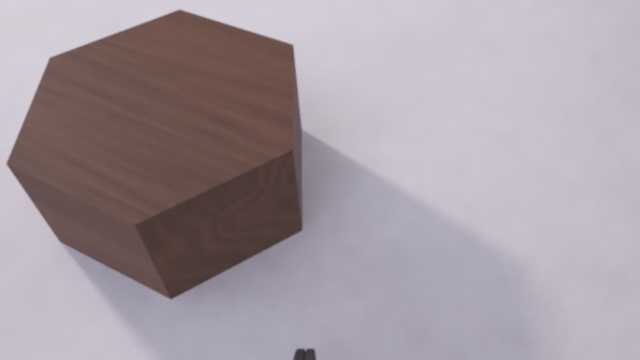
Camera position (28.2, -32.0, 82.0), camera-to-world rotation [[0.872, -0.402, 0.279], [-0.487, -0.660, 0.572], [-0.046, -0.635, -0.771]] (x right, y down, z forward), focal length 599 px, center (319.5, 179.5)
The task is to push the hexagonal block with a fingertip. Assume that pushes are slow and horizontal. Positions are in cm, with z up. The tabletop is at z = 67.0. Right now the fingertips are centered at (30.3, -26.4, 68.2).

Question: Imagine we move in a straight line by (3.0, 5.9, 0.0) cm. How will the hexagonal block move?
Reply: It slides, and turns counterclockwise by about 20° (seen from above).

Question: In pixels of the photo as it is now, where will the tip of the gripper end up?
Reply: (300, 152)

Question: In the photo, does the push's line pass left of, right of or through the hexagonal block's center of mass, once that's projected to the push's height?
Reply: Right of it

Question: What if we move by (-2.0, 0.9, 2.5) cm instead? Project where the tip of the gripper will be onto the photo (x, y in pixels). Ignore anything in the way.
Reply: (194, 318)

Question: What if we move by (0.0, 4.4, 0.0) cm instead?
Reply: (232, 228)

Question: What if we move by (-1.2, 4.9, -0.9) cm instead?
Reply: (193, 248)

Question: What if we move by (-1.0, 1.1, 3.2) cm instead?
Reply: (229, 270)
